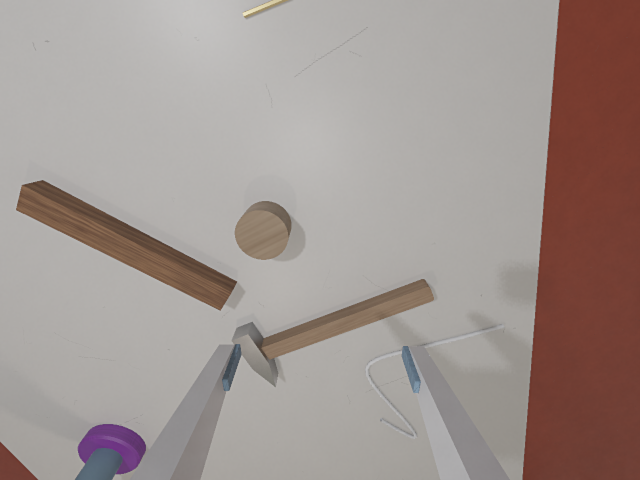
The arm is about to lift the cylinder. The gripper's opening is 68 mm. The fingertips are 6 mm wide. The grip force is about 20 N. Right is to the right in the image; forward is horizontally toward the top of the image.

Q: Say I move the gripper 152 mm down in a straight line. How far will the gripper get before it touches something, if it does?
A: All the way
